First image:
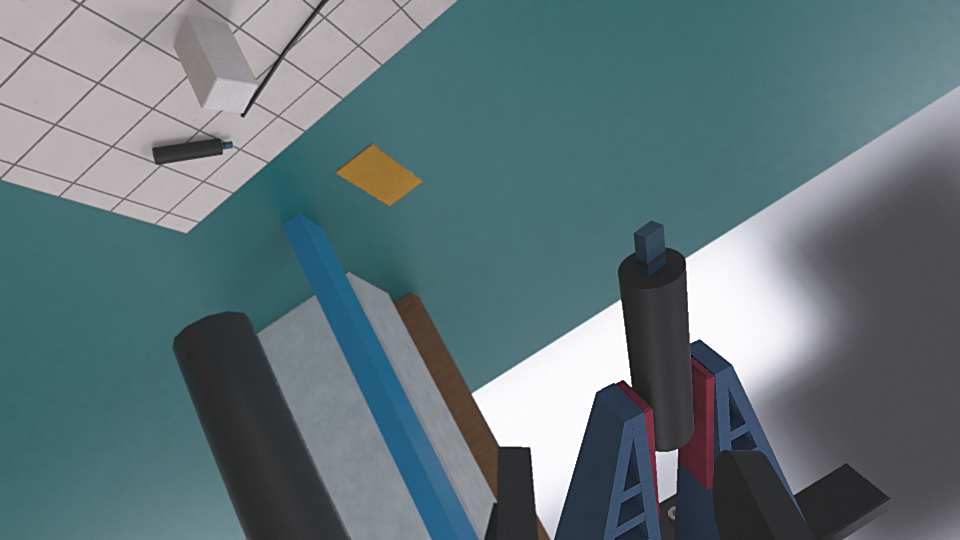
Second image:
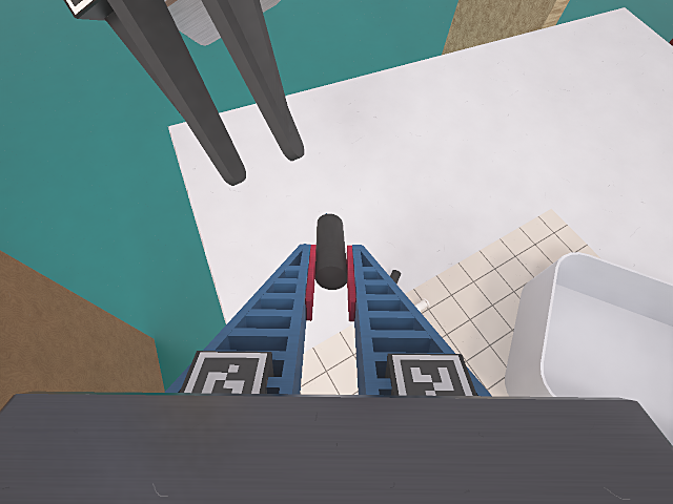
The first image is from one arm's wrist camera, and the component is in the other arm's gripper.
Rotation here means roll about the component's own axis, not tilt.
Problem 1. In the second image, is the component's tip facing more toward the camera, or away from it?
Away

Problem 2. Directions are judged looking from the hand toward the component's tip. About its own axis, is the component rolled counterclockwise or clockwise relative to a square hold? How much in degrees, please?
Clockwise, 13.2 degrees
